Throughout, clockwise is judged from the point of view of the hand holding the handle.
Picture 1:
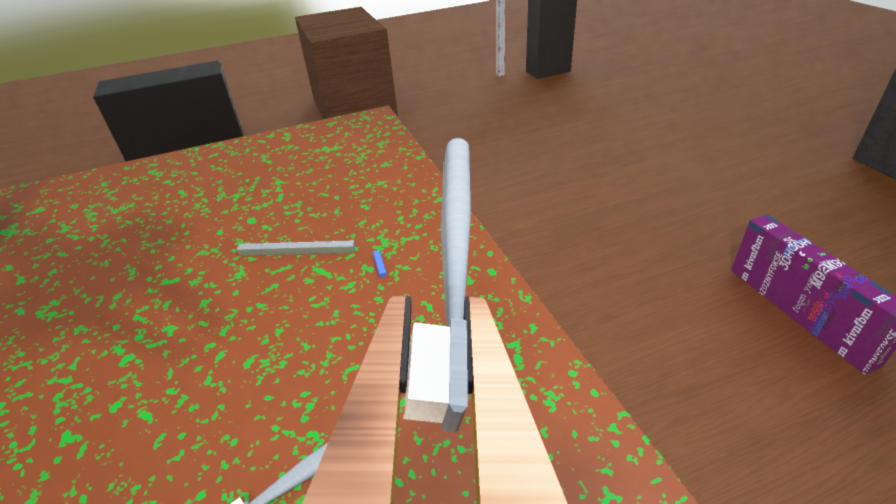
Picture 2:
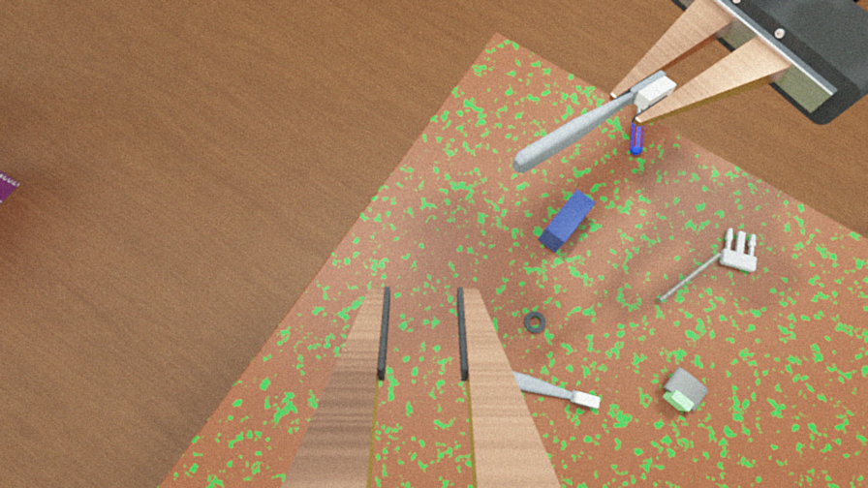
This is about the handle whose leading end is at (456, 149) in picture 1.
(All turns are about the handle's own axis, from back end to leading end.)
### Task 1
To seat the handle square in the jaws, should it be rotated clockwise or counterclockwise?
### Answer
counterclockwise
